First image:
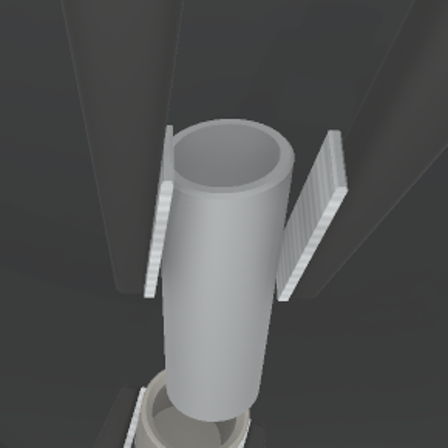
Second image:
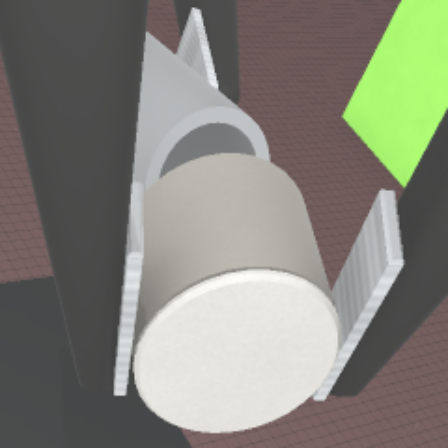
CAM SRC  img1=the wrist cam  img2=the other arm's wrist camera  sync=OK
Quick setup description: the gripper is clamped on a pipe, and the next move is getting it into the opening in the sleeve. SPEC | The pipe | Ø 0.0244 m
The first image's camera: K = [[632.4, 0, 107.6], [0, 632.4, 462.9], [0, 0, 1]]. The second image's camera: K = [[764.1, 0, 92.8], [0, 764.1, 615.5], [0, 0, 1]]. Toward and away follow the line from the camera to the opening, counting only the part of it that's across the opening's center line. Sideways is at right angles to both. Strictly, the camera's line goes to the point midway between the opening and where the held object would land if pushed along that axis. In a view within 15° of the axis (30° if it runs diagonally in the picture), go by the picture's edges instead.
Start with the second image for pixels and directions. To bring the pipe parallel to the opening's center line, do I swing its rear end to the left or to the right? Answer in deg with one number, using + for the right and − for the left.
15

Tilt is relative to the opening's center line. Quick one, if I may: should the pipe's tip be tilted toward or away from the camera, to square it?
Away

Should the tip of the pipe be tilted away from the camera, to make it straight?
Yes

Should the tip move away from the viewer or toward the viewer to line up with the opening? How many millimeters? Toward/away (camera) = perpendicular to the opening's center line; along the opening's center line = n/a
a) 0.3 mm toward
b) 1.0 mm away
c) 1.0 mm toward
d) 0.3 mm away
c

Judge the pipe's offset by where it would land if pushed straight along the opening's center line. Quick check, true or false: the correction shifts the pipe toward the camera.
True
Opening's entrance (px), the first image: [195, 410]
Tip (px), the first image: [212, 384]
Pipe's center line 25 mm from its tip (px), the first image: [216, 315]
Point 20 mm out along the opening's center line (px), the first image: [207, 381]
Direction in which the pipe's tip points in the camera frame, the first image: [0.10, 0.54, 0.84]
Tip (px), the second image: [207, 182]
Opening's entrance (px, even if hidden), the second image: [212, 244]
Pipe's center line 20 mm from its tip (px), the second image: [173, 145]
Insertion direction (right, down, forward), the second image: [0.06, 0.88, -0.47]
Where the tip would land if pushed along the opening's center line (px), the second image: [220, 246]
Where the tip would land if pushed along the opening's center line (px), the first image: [200, 410]

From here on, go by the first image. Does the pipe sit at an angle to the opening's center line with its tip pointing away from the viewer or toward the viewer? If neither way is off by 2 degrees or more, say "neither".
Toward

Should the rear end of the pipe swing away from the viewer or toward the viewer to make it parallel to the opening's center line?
Toward
